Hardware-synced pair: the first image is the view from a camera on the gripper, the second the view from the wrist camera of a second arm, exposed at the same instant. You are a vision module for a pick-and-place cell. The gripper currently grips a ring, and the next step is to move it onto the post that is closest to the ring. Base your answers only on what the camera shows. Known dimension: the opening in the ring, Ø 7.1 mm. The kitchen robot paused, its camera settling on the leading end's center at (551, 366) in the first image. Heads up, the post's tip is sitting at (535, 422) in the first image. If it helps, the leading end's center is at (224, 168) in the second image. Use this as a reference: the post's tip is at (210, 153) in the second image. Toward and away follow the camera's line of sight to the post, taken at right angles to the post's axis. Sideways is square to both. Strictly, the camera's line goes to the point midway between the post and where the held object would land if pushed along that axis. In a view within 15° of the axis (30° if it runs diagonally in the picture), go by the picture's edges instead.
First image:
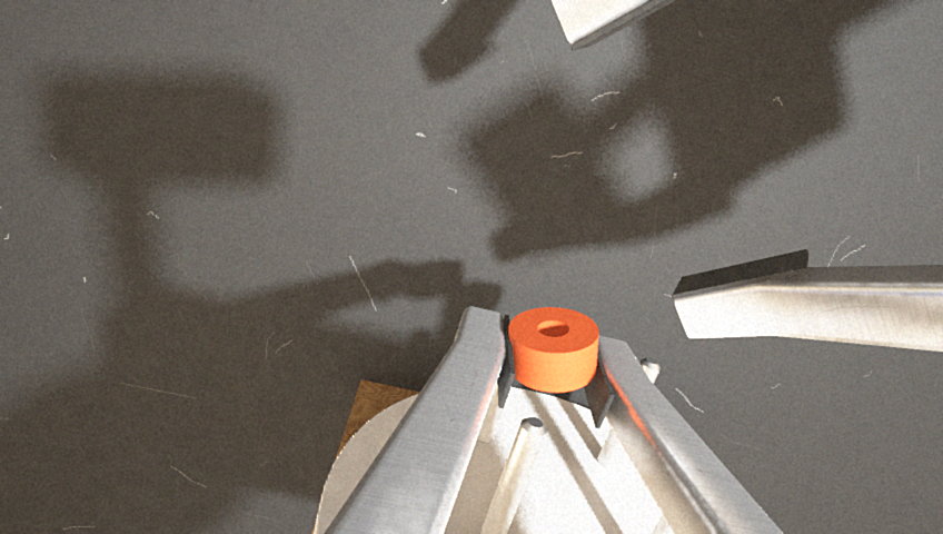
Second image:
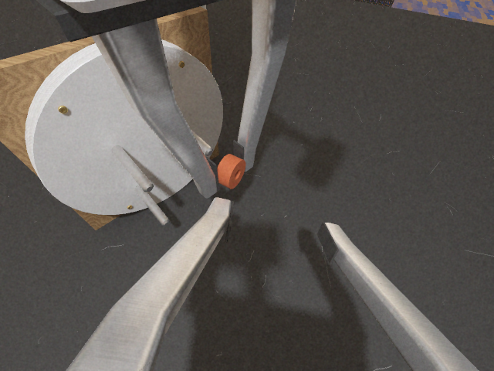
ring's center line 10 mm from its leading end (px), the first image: (553, 329)
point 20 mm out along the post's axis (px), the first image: (562, 351)
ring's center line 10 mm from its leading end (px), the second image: (237, 174)
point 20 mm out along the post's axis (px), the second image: (230, 170)
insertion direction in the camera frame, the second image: [-0.68, -0.61, 0.41]
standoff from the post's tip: 14 mm
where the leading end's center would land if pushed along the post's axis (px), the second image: (210, 156)
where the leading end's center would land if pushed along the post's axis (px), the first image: (534, 414)
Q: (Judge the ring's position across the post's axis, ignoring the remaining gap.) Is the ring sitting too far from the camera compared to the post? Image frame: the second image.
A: Yes
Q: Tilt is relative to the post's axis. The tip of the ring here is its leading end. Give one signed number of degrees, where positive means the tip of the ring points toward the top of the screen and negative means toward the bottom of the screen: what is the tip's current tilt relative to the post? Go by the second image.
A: -15
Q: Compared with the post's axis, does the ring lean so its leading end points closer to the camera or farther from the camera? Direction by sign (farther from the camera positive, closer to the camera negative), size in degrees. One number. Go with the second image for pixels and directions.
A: -6
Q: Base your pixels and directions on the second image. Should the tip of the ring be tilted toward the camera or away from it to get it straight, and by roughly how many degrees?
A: Away from the camera, 6°
